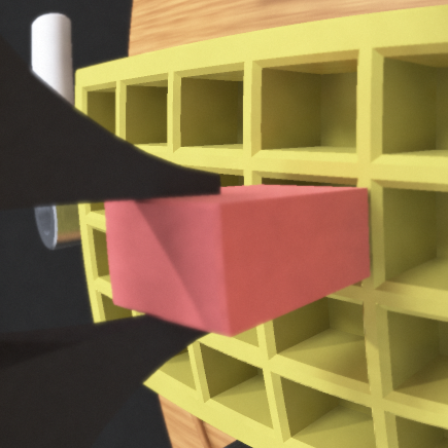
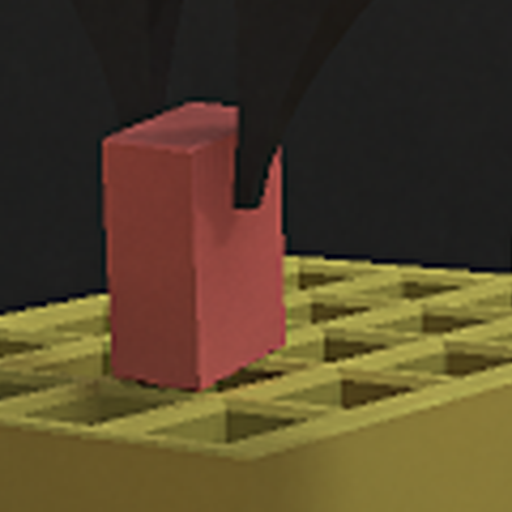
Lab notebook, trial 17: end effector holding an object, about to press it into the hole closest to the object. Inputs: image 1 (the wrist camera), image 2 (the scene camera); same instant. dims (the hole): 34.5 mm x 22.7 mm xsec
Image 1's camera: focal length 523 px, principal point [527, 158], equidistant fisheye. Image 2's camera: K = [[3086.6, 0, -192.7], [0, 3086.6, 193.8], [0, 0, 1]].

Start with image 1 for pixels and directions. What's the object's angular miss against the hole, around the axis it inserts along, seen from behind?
1.7 degrees counterclockwise
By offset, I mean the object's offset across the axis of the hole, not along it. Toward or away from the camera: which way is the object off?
Toward the camera
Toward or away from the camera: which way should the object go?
Away from the camera
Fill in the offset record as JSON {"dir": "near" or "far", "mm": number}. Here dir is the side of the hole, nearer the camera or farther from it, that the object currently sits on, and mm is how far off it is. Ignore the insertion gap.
{"dir": "near", "mm": 6.5}
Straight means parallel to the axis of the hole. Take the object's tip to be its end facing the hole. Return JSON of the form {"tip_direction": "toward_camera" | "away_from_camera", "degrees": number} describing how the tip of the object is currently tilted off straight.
{"tip_direction": "away_from_camera", "degrees": 8.9}
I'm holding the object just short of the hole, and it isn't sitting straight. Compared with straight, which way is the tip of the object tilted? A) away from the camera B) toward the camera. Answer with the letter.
A
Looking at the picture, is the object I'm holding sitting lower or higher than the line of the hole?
lower
